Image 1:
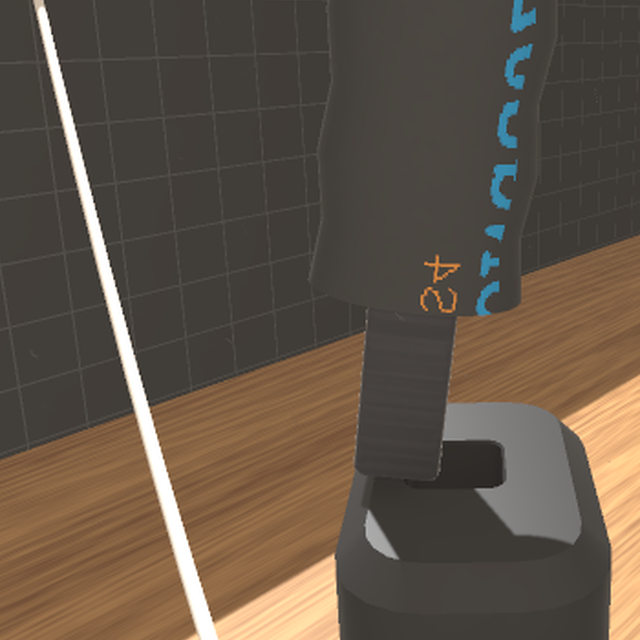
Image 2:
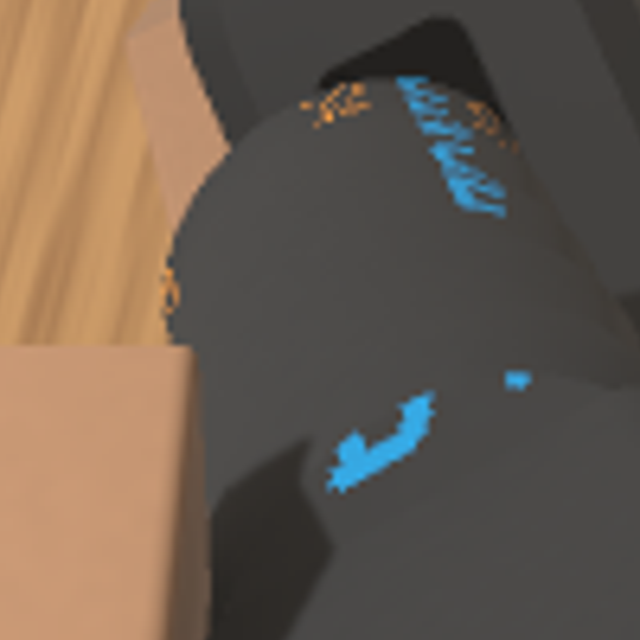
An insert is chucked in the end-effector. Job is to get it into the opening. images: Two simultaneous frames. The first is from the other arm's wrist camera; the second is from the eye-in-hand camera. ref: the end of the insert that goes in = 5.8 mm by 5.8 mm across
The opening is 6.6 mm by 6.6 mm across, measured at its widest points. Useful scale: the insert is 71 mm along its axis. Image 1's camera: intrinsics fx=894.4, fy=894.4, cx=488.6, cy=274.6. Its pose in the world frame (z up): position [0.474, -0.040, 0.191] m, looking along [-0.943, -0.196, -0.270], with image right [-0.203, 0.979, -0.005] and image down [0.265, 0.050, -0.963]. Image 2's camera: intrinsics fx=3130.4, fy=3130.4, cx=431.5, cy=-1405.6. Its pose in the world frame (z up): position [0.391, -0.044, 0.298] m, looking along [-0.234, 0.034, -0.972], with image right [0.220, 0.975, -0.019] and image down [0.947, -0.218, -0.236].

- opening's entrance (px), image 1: (456, 463)
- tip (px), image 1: (398, 458)
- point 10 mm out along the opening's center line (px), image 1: (453, 329)
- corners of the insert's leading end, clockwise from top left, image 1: (361, 435), (440, 443), (438, 483), (351, 474)
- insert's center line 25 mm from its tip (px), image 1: (435, 97)
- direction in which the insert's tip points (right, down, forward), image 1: [-0.12, 0.95, 0.28]
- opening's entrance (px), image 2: (417, 127)
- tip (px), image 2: (327, 179)
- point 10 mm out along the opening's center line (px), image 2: (413, 197)
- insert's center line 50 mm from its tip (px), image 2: (467, 608)
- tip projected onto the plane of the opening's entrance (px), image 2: (327, 175)
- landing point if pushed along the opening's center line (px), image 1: (398, 464)
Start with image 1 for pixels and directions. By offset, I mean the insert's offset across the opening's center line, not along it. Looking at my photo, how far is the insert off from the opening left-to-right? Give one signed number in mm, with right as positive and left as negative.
-4.0 mm
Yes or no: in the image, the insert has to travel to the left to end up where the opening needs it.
No
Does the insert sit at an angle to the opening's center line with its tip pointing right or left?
left
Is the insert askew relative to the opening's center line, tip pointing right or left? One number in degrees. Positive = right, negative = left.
-7
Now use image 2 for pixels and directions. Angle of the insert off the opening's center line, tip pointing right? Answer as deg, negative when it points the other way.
-6
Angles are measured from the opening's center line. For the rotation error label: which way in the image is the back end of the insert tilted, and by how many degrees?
Right, 6°
